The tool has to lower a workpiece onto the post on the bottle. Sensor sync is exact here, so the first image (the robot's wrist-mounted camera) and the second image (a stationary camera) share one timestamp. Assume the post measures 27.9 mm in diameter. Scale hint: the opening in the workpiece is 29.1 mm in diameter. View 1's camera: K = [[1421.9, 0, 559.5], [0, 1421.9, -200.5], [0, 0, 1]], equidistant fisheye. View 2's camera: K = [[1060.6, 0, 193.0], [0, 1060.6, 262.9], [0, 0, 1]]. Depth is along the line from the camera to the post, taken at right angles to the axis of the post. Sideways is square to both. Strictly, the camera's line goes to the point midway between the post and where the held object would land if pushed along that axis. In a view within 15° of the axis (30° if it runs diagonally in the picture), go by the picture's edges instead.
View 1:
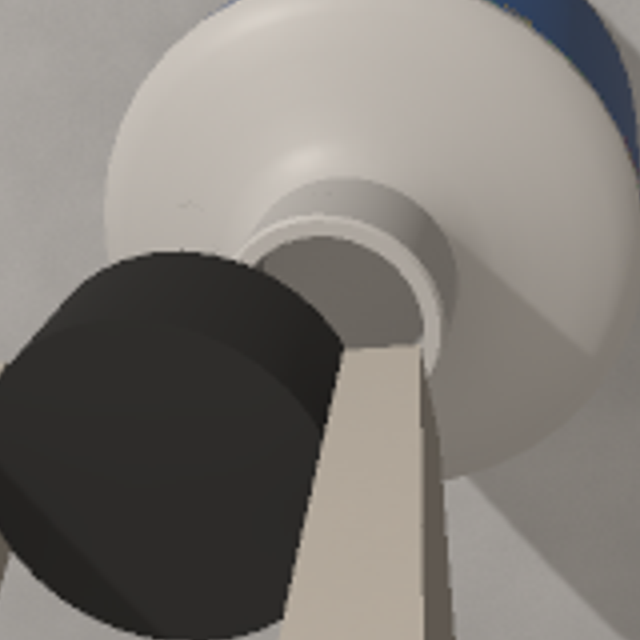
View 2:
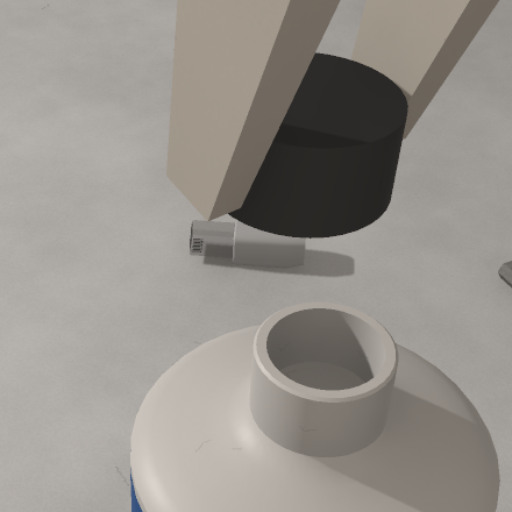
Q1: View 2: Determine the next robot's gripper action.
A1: Move the workpiece 8.3 mm right and 1.2 mm towards the camera. Then slide it straight on.
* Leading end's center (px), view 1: (199, 406)
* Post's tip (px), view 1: (328, 325)
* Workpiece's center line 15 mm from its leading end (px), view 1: (160, 479)
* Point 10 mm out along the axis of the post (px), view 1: (312, 358)
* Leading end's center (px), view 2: (297, 183)
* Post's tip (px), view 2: (325, 347)
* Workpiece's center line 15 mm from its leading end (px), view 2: (307, 107)
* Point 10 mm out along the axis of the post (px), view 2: (330, 308)
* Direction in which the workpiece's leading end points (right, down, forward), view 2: [-0.05, 0.79, 0.61]
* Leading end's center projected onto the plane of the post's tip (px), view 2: (283, 338)
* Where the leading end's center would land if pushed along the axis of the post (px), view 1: (280, 274)
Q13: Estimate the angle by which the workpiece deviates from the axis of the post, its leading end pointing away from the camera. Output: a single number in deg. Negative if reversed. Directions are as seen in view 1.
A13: 1.1
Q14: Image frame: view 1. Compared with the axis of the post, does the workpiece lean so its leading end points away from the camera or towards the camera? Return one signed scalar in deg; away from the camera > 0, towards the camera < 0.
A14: 1.1
